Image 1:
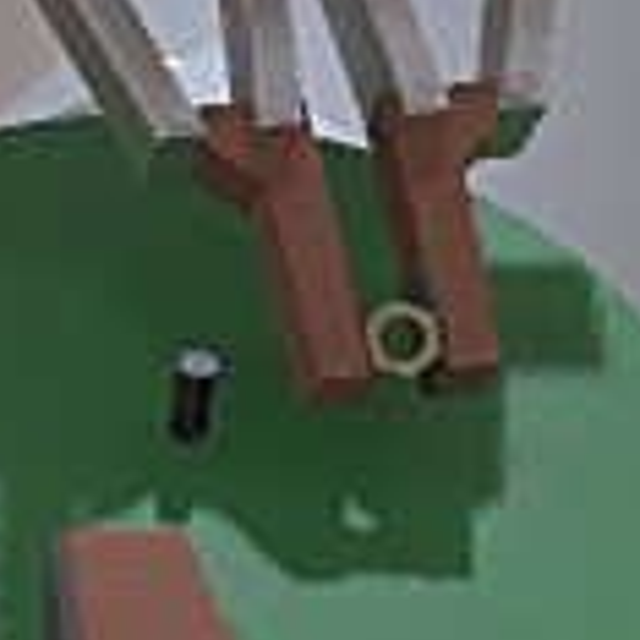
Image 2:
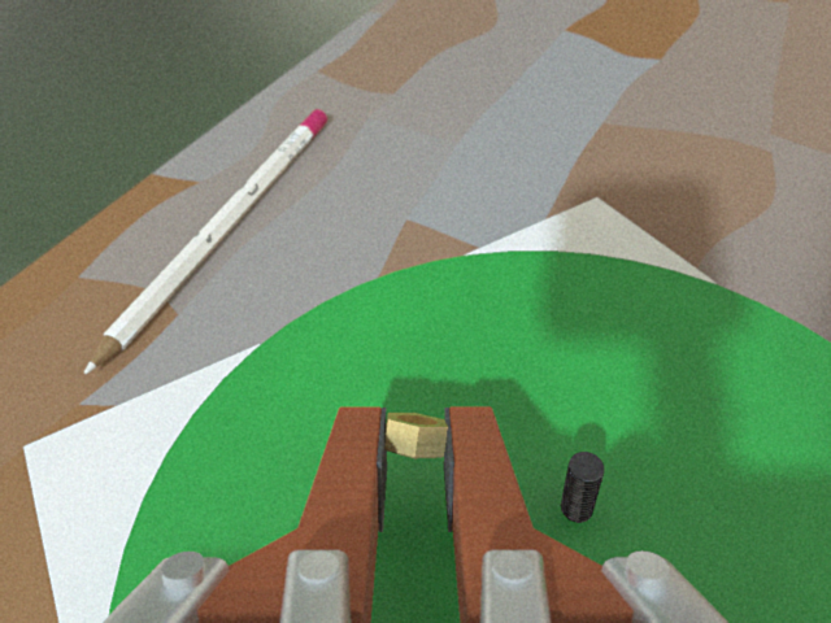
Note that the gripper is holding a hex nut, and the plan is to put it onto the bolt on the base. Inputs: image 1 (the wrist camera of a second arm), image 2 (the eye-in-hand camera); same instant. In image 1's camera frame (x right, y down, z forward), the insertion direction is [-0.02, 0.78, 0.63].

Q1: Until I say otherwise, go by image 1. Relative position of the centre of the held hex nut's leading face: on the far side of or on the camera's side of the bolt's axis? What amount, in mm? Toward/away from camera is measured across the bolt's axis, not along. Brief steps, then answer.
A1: Image 1: bottom at (396, 341), bolt at (198, 363)
Image 2: bottom at (413, 450), bolt at (586, 465)
Let g be the gap along the axis, d the offset away from image 1's camera, and s the offset to the right in image 1
s ≈ 26.9 mm
In image 1 it looks 7.9 mm out along the axis: 0.75 g + 0.66 d - 0.04 s = 7.9
In image 2 it looks -5.1 mm out along the axis: 0.55 g - 0.83 d + 0.03 s = -5.1
Solving: g = 3.6 mm, d = 9.5 mm
Answer: 9.5 mm to the far side
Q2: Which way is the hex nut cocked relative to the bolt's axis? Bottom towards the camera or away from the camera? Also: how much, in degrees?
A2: 43 degrees away
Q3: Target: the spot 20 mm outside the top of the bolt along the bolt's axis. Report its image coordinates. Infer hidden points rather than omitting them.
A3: (215, 256)
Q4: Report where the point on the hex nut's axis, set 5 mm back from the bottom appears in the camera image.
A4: (402, 338)
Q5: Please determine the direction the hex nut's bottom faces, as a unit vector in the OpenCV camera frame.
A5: [0.08, 0.13, 0.99]
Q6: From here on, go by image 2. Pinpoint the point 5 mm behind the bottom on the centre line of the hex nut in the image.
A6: (417, 420)
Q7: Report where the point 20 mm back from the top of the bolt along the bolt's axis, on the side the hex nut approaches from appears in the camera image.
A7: (604, 390)
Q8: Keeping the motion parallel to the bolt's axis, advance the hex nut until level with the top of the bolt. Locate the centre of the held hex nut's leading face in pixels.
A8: (414, 462)
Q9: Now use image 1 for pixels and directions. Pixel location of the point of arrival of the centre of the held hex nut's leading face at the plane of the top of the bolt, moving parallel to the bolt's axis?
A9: (392, 359)
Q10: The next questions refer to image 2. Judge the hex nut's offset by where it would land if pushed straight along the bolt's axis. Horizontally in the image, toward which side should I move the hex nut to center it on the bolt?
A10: The right.
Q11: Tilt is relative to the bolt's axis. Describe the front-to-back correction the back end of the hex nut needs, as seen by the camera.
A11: Leaning toward the camera
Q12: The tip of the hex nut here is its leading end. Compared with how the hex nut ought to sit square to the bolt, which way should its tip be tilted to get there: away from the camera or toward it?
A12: Away from the camera
